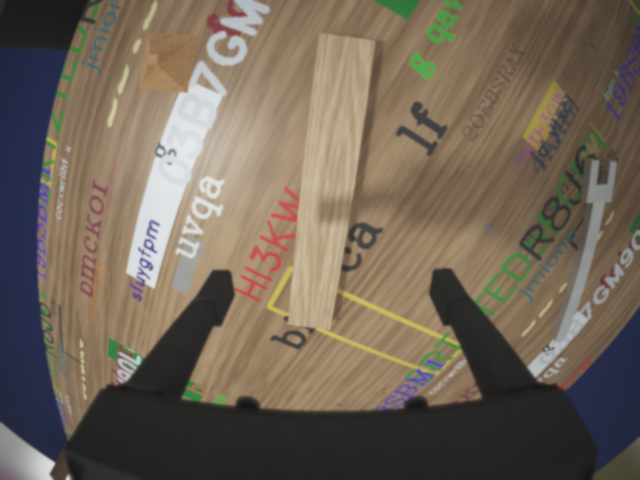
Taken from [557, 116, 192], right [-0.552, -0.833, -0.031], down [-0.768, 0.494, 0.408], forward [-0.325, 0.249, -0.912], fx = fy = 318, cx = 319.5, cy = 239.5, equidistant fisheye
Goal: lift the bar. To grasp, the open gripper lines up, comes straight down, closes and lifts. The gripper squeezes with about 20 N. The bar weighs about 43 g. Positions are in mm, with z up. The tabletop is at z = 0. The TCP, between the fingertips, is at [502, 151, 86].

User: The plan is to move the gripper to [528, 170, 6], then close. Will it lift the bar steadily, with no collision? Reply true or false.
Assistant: false
